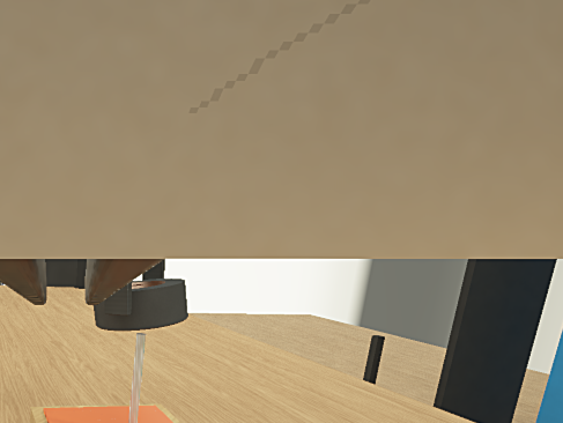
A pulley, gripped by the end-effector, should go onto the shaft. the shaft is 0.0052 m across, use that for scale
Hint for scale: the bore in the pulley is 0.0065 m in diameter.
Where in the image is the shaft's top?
(141, 333)
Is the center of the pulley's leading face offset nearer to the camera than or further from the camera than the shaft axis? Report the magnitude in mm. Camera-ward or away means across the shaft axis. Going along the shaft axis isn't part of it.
Hard to tell from this view: probably between 1.0 mm nearer and 12.0 mm further. A closer look or another angle would help.
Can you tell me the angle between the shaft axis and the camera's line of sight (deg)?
78°
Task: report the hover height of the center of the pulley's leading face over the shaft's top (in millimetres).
6.0 mm
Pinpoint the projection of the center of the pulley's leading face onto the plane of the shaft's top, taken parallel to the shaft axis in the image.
(140, 331)
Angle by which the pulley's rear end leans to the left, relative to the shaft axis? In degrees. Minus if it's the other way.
11
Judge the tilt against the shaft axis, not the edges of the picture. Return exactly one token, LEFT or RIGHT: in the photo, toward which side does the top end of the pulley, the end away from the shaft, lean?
LEFT
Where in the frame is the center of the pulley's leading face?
(141, 320)
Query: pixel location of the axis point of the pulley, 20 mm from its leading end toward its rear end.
(137, 286)
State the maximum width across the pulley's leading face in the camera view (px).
93 px
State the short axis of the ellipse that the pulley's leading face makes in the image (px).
17 px
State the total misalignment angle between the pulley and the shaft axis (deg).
11°
